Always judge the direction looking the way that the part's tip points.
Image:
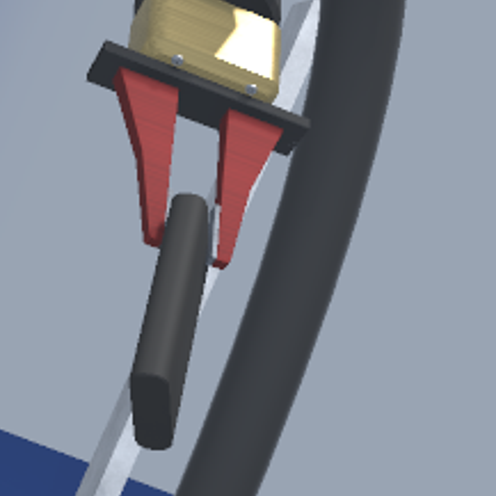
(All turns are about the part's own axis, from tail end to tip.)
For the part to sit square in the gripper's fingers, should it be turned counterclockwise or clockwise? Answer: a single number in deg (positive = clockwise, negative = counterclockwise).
-26
